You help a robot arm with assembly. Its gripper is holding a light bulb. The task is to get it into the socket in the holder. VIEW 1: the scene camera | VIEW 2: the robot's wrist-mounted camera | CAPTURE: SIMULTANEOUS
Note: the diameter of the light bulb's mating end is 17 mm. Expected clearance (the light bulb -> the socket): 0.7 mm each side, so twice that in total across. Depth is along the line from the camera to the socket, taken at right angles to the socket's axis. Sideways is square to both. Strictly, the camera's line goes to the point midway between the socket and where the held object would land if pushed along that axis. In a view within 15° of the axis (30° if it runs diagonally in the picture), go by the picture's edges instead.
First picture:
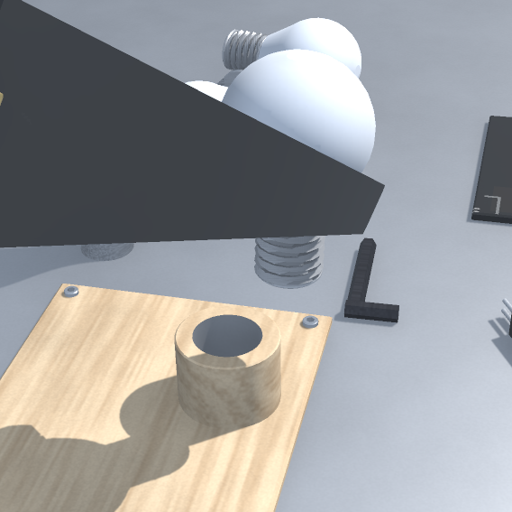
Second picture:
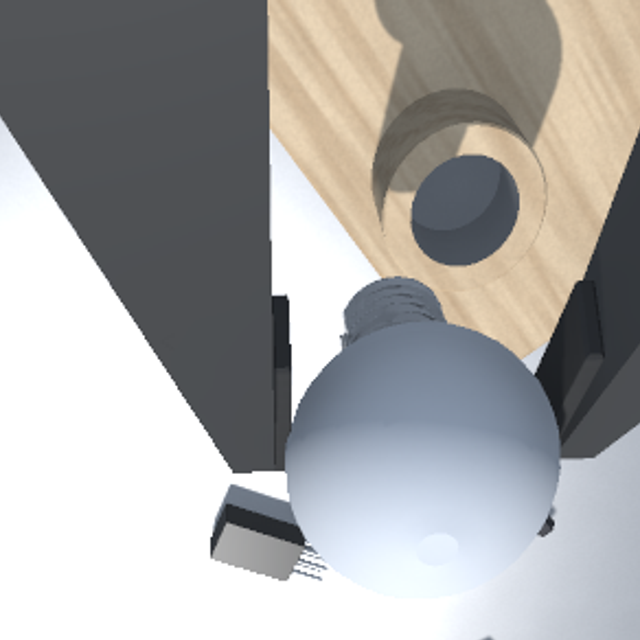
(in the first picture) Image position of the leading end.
(288, 271)
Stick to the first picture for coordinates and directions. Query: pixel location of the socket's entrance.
(227, 335)
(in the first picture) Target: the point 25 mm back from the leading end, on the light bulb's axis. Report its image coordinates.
(292, 181)
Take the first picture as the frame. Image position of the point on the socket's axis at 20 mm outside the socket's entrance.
(224, 272)
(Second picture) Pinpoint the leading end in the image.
(391, 325)
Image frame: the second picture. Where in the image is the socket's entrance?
(464, 212)
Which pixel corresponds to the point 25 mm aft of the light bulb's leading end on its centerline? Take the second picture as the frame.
(408, 410)
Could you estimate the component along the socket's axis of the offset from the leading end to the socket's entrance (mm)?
24
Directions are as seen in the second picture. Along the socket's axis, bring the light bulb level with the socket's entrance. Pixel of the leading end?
(375, 265)
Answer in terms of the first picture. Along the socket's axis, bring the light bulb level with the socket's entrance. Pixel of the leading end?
(288, 349)
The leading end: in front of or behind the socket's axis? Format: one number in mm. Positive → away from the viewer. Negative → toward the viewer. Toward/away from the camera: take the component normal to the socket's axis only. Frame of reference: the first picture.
-6
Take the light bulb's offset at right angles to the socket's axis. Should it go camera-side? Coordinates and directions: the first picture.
No.
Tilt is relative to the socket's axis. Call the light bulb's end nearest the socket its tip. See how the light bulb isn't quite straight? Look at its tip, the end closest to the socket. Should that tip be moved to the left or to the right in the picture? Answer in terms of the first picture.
Right
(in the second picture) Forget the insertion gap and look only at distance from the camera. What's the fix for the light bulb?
Move it toward the camera.
